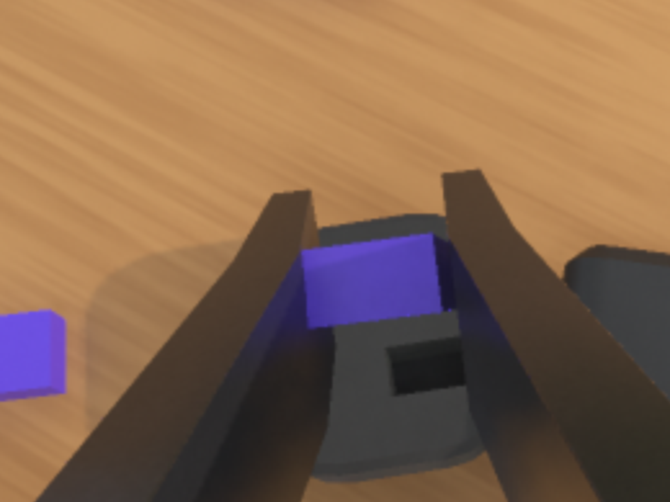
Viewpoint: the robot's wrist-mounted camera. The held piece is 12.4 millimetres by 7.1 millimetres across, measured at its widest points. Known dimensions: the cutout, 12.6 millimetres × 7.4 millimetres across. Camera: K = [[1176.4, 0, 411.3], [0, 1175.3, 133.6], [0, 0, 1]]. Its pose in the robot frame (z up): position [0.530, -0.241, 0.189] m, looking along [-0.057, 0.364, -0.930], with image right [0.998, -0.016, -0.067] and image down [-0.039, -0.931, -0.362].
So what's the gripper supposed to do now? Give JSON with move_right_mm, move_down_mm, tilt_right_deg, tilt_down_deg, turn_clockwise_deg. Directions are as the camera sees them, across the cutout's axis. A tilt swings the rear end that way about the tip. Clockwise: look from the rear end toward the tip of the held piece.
{"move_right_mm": 0.0, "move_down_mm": 3.0, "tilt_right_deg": 3, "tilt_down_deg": -13, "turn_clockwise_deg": -2}
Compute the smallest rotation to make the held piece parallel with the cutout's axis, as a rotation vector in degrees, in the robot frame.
[-13, 3, 0]
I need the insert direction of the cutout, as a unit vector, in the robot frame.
[0.00, 0.00, -1.00]
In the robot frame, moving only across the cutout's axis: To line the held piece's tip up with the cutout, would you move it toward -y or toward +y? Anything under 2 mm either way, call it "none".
-y
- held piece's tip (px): [413, 285]
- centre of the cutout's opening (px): [429, 365]
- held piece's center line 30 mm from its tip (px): [376, 281]
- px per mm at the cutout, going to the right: 6.7
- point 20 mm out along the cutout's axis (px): [421, 338]
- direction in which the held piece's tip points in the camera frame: [0.12, 0.14, 0.98]
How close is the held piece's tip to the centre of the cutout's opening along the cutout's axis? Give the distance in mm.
Can't tell exactly from nearly end-on: probably 26 to 45 mm. A look from the side would help.
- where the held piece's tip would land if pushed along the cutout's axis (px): [429, 345]
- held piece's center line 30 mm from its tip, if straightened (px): [392, 209]
